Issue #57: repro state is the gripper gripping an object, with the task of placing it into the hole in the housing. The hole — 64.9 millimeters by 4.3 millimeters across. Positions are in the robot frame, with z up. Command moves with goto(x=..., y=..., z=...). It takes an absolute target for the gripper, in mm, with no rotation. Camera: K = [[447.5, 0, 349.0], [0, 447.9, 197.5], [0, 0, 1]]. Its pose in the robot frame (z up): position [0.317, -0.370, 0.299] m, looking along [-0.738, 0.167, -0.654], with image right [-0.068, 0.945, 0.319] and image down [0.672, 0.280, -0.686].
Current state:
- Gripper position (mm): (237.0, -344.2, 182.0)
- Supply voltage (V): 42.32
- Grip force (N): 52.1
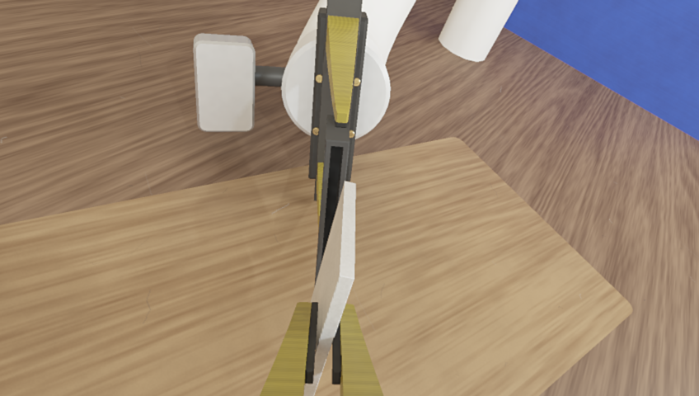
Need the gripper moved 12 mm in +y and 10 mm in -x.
goto(x=227.0, y=-332.2, z=182.0)
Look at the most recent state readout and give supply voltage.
42.32 V
